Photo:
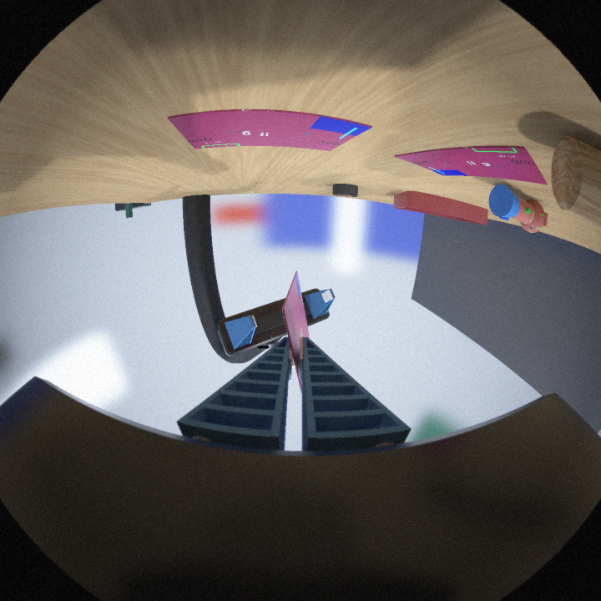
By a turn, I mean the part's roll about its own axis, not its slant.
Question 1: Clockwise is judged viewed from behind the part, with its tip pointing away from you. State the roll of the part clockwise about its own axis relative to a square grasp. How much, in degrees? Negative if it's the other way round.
-12
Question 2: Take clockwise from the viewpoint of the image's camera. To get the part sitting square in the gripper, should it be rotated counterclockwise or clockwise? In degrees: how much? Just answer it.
Clockwise, 12 degrees
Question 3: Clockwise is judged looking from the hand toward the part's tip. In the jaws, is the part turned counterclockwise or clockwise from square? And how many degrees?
Counterclockwise, 12 degrees
